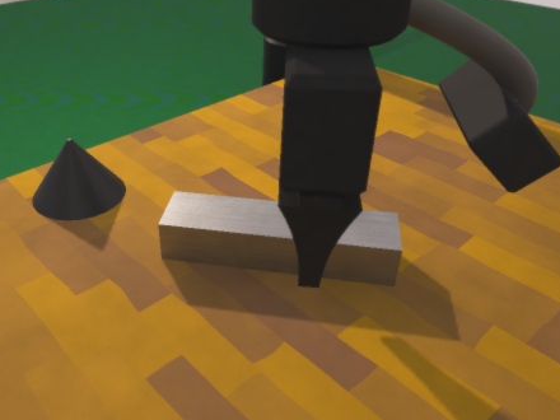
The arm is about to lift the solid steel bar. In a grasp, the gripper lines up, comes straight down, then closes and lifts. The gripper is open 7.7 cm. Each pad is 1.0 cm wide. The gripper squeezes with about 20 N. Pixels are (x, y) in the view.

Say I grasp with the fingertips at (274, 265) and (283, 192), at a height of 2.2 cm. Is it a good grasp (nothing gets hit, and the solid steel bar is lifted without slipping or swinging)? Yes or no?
Yes
